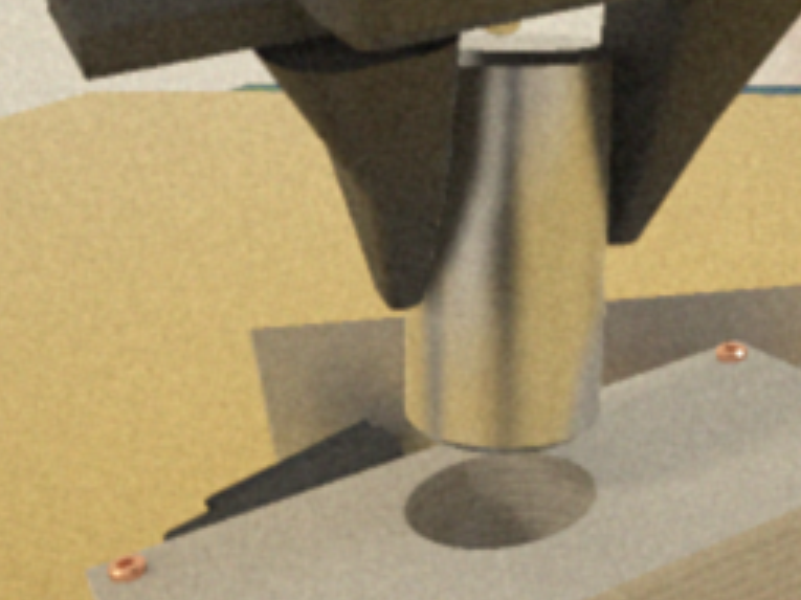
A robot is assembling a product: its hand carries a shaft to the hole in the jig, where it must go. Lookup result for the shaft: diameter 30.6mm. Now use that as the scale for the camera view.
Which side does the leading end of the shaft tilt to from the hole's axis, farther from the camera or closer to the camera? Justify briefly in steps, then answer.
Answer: If it were straight, the shaft would be seen about 64° from end-on
It's seen about 68° from end-on
Its top leans 68 - 64 = 4° farther from the camera, so its leading end points closer to the camera
=> closer
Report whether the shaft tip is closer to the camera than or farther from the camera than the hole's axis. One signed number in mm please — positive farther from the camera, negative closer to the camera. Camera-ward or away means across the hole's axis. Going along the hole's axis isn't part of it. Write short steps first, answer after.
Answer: Leading end at [502, 420], hole at [500, 497]
Gap along the axis ≈ 12.1 mm
Pushed straight in, it lands at [511, 487]
Its miss has a component of 8.2 px farther from the camera
Scale that way ≈ 3.03 px/mm
Offset = 8.2 / 3.03 = 2.7 mm
=> 2.7
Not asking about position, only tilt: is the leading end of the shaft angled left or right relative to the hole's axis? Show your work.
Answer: Leading end at [502, 420]
50 mm back along its center line: [506, 102]
If it were straight, that would be at [460, 108]
The difference has a component of 46.7 px right
At about 6.91 px/mm, that's 46.7 / 6.91 = 6.8 mm
Its top leans asin(6.8 / 50) = 8° that way, so its leading end points left
=> left
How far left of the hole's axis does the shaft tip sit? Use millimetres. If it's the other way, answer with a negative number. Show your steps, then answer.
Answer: Leading end at [502, 420], hole at [500, 497]
Gap along the axis ≈ 12.1 mm
Pushed straight in, it lands at [511, 487]
Its miss has a component of 12.8 px right
Scale that way ≈ 6.23 px/mm
Offset = 12.8 / 6.23 = 2.1 mm
=> -2.1
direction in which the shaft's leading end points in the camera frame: [-0.01, 0.95, 0.31]
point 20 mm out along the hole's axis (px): [484, 383]
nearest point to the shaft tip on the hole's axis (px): [490, 429]
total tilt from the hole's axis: 8°
